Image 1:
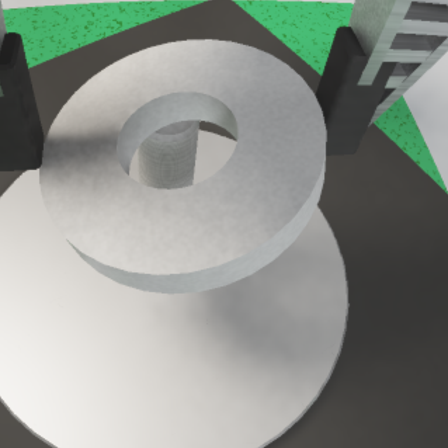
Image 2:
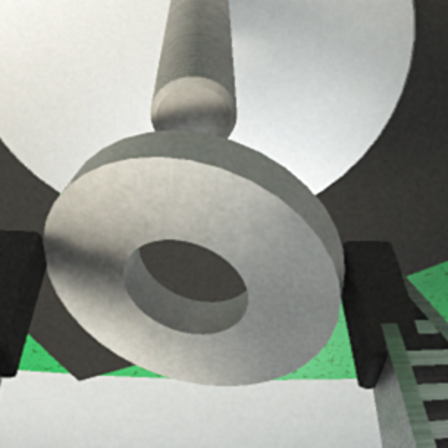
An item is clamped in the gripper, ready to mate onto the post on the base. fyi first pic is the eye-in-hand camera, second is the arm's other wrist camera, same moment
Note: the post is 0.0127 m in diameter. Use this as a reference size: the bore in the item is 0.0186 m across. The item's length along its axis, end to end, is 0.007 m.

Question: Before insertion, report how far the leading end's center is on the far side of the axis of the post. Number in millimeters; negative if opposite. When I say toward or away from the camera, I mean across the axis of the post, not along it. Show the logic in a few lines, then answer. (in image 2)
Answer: Image 2: leading end at x=196, y=258, post at x=193, y=119
Image 1: leading end at x=185, y=164, post at x=168, y=114
Let g be the gap along the axis, d the offset away from image 2's camera, and s the offset to the right in image 2
s ≈ 1.3 mm
In image 2 it looks 20.9 mm out along the axis: 0.5 g + 0.87 d - 0.01 s = 20.9
In image 1 it looks -7.9 mm out along the axis: 0.67 g - 0.74 d + 0.07 s = -7.9
Solving: g = 8.9 mm, d = 18.9 mm
=> 18.9
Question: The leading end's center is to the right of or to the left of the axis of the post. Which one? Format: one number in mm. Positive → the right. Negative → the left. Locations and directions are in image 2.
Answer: 1.3
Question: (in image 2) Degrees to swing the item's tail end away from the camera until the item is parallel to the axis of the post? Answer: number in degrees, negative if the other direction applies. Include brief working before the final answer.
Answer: Leading end at x=196, y=258
10 mm back along its center line: x=178, y=304
If it were straight, that would be at x=195, y=307
The difference has a component of 0.5 px nearer to the camera
At about 4.8 px/mm, that's 0.5 / 4.8 = 0.1 mm
Its tail end leans asin(0.1 / 10) = 1° that way, so its leading end points further from the camera
=> 1
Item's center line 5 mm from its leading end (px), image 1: x=179, y=145
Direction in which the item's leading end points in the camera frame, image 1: [0.15, 0.59, 0.79]
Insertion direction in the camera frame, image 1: [-0.09, 0.61, 0.79]
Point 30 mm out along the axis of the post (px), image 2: x=186, y=263
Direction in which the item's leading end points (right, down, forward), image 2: [0.24, -0.59, 0.77]
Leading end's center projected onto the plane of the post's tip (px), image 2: x=198, y=221
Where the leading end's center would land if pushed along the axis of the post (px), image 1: x=182, y=194
